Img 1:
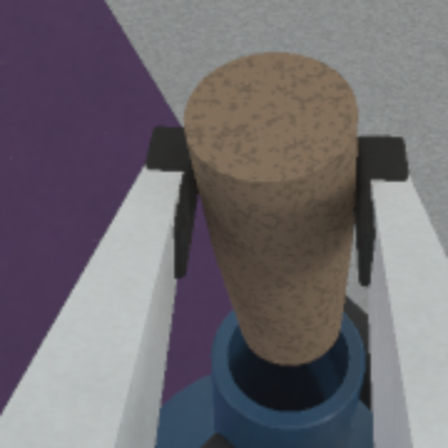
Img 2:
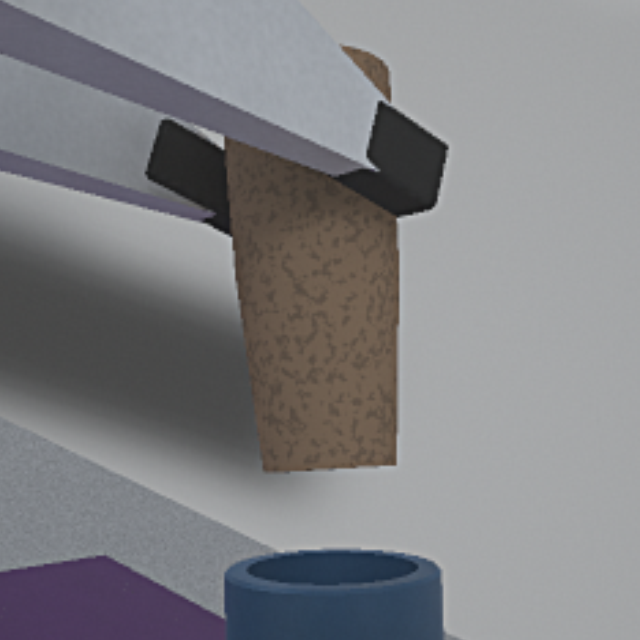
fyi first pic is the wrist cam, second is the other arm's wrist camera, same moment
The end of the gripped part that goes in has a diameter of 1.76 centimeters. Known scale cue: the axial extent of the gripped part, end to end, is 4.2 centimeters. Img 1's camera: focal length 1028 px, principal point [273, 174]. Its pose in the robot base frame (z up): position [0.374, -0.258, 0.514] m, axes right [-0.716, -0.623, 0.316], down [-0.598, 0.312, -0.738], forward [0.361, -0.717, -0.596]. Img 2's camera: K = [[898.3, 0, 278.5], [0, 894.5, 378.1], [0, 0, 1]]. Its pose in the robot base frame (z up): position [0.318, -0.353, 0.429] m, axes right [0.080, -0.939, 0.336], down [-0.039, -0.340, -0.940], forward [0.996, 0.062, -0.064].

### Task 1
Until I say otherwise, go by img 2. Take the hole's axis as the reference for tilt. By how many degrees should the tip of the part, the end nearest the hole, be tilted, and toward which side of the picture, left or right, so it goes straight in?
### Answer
2° to the left
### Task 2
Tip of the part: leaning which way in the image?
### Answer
Right
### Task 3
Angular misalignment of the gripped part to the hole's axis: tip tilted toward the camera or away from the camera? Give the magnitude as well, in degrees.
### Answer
Toward, 5 degrees
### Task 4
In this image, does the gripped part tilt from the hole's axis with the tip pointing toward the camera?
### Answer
Yes
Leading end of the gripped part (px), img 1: [290, 319]
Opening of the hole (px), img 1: [288, 355]
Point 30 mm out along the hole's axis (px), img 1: [296, 241]
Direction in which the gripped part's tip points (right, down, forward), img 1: [0.06, 0.63, 0.78]
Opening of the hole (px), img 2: [331, 566]
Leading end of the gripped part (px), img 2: [330, 469]
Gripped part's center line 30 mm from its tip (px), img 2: [311, 192]
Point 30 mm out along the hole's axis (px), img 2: [323, 281]
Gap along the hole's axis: 10.2 mm
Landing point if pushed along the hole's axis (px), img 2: [332, 566]
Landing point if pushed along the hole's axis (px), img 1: [288, 354]
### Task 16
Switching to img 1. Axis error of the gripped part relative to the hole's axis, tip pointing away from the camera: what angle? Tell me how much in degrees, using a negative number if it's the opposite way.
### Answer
-1
